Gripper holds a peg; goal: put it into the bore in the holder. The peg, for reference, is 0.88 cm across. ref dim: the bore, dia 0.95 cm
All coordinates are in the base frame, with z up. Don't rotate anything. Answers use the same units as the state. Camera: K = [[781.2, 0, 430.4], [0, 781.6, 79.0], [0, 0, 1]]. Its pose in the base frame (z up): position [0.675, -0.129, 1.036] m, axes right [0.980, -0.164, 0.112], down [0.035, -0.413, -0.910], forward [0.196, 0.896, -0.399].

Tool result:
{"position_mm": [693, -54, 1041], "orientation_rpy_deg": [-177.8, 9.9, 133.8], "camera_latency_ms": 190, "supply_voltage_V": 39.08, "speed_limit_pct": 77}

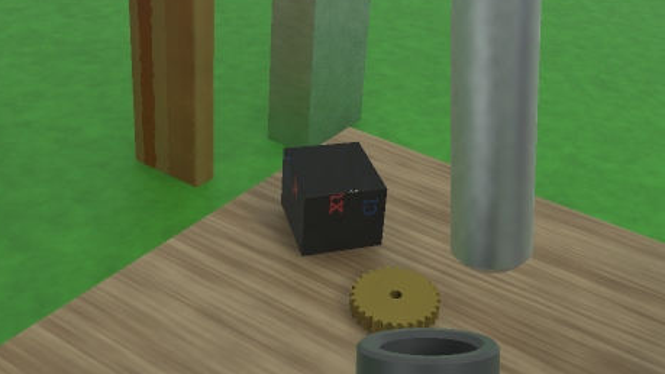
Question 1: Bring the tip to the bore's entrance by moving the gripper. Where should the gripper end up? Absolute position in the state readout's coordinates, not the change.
[685, -63, 1038]
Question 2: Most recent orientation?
[-177.8, 9.9, 133.8]
